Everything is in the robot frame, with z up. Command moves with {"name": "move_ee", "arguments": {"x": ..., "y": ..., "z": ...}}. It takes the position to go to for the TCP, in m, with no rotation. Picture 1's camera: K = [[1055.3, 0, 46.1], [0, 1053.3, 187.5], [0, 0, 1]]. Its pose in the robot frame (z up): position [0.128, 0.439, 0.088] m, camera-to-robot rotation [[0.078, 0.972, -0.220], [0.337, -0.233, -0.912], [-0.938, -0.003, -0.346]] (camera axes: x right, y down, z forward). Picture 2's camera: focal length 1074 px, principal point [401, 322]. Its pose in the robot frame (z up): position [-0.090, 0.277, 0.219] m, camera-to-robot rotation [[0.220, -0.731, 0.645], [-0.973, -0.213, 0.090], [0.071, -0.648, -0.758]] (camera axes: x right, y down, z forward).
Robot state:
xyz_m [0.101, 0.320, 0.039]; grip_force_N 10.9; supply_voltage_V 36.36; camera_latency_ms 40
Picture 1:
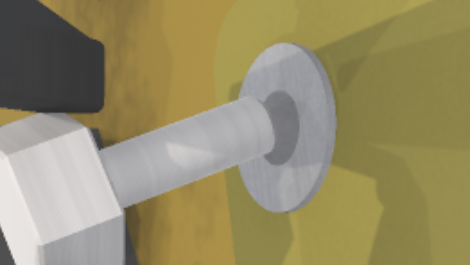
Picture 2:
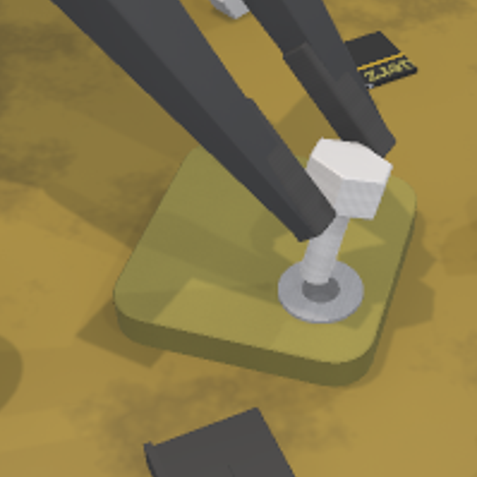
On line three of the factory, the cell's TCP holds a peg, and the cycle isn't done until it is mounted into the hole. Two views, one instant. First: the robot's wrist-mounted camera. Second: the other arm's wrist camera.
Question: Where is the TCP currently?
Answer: [0.101, 0.320, 0.039]
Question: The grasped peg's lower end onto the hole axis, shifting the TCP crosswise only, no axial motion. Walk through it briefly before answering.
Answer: Now at [0.101, 0.320, 0.039]
Move by [0.000, -0.002, 0.000]
x: 0.101 + 0.000 = 0.101
y: 0.320 - 0.002 = 0.318
z: 0.039 + 0.000 = 0.039
Answer: {"name": "move_ee", "arguments": {"x": 0.101, "y": 0.318, "z": 0.039}}
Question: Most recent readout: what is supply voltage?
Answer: 36.36 V
